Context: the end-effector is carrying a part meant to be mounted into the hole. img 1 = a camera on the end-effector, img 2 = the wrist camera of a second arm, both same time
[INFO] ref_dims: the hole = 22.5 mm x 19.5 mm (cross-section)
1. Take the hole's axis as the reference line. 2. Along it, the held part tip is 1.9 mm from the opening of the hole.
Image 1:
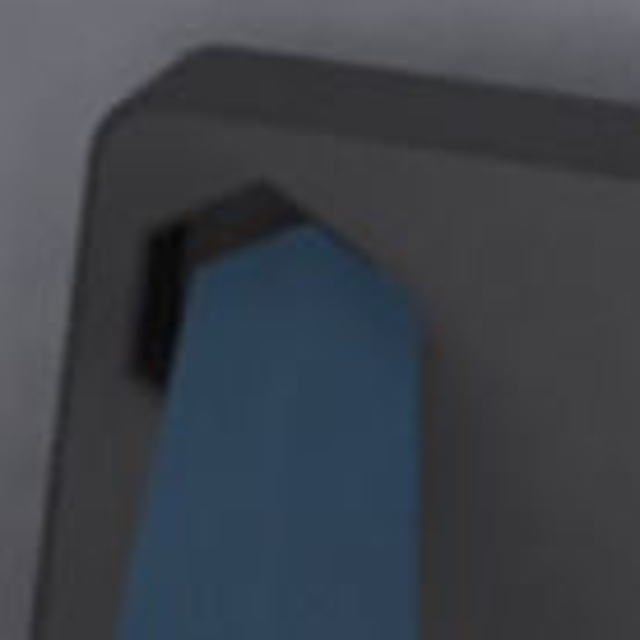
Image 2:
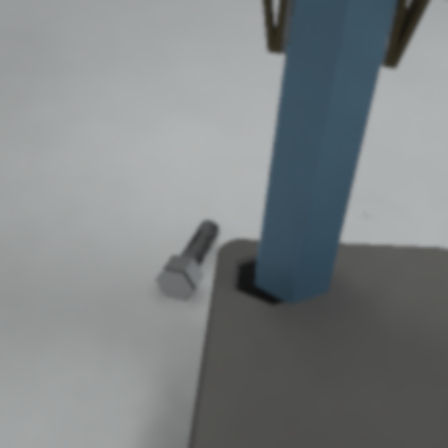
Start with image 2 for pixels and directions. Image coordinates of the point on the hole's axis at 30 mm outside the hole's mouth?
(278, 178)
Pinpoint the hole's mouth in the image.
(274, 276)
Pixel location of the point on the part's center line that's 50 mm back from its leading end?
(320, 119)
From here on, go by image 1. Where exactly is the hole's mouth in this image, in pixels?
(248, 322)
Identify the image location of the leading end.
(297, 346)
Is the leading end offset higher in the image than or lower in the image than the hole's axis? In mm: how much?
lower, 1.5 mm
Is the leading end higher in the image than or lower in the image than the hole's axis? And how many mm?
lower, 1.5 mm
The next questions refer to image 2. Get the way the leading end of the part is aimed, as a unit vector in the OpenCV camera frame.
[-0.14, 0.71, 0.69]
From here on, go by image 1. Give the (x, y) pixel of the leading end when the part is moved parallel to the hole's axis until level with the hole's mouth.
(300, 342)
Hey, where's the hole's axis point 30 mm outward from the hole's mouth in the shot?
(198, 405)
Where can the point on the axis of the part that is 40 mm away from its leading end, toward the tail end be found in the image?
(274, 569)
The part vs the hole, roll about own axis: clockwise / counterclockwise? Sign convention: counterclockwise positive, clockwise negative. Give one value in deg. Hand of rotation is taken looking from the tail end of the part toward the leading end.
0
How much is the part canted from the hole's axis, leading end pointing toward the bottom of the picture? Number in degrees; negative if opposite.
-10
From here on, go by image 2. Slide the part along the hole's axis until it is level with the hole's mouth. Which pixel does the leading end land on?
(291, 278)
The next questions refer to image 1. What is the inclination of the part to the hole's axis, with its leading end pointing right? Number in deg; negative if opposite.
-4
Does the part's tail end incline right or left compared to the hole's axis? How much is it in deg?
right, 4 degrees
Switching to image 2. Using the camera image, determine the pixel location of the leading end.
(292, 273)
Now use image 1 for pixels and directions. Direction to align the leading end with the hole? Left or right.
left
